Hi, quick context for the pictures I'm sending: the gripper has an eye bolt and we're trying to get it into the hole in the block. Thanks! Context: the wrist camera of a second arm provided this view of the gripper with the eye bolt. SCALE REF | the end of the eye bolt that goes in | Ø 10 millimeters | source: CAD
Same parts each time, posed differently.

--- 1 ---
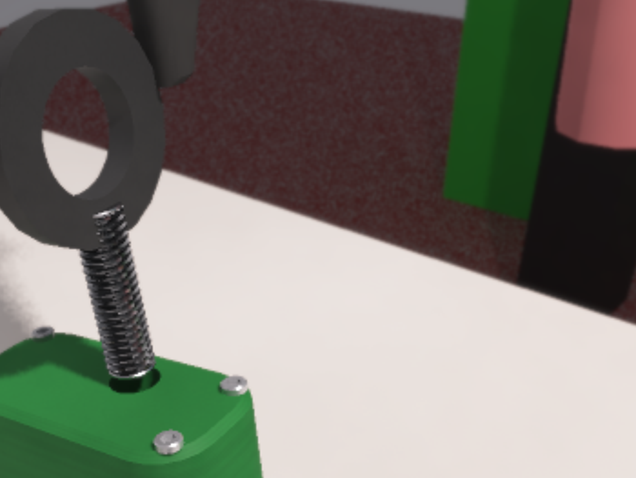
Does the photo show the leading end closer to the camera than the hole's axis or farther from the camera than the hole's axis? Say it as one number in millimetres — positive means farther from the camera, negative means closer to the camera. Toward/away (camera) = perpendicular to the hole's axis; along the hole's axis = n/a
0.0
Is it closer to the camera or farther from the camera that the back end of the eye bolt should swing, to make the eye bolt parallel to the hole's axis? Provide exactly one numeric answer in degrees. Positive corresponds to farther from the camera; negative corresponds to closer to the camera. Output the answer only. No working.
0
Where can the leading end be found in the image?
[132, 367]
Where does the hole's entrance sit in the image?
[134, 379]
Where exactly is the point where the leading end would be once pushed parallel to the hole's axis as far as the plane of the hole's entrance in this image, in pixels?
[134, 379]
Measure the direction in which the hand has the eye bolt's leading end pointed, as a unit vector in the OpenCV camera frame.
[0.11, 0.82, 0.56]

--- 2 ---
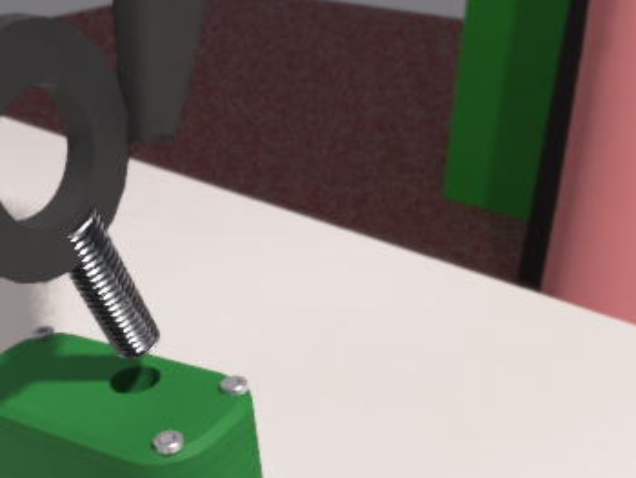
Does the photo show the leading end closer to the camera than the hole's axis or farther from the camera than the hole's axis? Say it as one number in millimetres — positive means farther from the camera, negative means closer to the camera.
0.5
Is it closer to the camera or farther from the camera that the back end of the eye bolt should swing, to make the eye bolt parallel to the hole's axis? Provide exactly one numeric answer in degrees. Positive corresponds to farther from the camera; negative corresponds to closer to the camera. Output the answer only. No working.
20
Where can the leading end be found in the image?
[137, 341]
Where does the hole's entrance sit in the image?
[134, 379]
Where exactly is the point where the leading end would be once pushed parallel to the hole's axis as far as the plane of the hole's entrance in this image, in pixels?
[144, 376]
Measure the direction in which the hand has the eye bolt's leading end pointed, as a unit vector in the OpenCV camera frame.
[0.22, 0.54, 0.82]

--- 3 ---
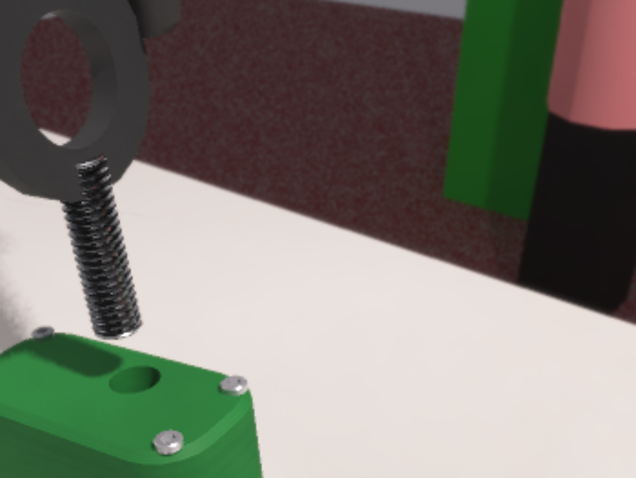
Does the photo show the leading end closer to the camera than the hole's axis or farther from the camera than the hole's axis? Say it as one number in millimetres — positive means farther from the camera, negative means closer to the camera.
1.5
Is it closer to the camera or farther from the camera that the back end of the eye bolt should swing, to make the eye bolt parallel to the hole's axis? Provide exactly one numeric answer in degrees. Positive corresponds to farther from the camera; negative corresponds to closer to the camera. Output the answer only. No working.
-1
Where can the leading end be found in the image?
[118, 329]
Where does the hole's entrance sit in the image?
[134, 379]
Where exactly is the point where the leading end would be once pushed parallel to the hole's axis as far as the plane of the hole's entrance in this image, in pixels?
[129, 377]
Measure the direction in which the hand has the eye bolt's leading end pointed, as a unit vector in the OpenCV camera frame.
[0.11, 0.83, 0.55]
